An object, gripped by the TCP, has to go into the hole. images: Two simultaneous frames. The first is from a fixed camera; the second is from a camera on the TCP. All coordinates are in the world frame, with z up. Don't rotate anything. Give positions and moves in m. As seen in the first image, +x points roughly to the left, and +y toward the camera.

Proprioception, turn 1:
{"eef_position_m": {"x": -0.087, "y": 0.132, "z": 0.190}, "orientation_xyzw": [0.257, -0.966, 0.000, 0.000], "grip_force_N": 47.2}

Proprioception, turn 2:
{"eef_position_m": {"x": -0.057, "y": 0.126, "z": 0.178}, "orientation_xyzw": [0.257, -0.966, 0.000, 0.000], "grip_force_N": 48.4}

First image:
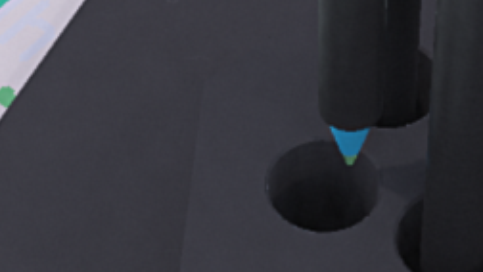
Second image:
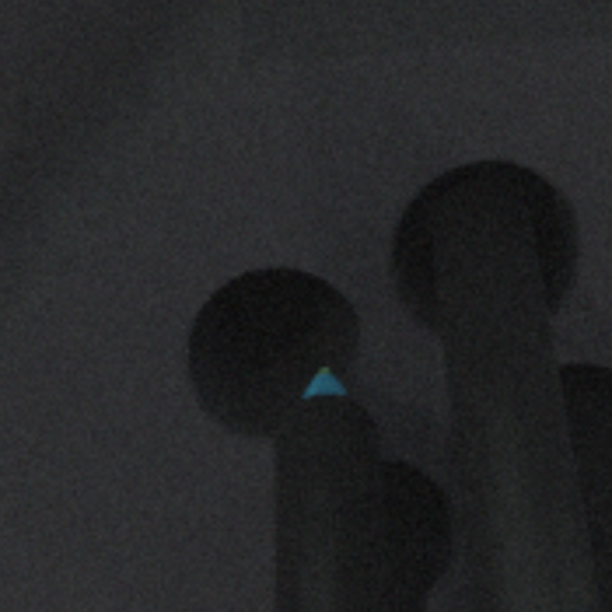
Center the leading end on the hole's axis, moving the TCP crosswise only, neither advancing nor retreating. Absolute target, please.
{"x": -0.053, "y": 0.128, "z": 0.178}
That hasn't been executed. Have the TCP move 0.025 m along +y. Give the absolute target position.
{"x": -0.057, "y": 0.151, "z": 0.178}
